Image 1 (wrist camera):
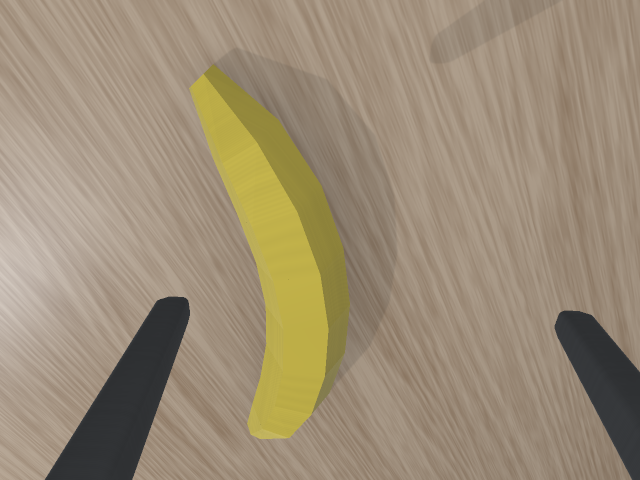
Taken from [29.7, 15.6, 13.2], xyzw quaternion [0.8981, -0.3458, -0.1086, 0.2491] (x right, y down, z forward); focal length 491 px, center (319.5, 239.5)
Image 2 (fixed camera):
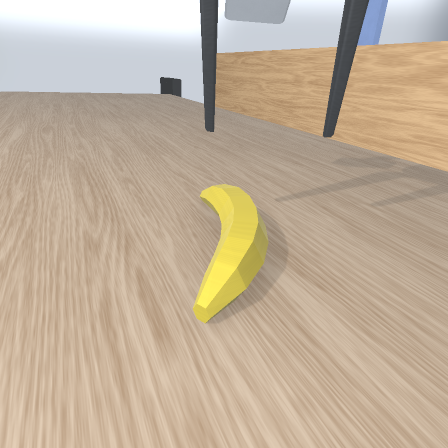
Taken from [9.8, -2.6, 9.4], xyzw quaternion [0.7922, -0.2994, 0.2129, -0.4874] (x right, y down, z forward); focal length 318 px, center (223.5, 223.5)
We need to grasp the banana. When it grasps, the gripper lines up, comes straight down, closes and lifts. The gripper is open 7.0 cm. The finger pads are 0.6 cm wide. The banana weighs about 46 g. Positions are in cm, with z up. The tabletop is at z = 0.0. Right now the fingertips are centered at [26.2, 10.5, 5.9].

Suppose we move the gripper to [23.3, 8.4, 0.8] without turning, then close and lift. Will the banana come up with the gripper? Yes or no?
Yes

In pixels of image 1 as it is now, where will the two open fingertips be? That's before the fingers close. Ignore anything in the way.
[222, 291] and [442, 299]

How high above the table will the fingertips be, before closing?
0.8 cm
